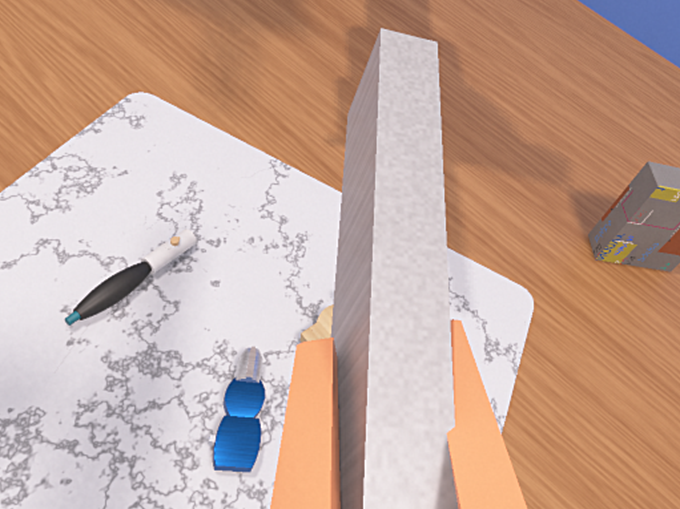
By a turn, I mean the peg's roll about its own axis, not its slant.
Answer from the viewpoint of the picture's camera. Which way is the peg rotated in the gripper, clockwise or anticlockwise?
Clockwise

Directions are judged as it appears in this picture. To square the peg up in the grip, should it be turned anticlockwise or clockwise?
Anticlockwise

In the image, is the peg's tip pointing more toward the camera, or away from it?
Away
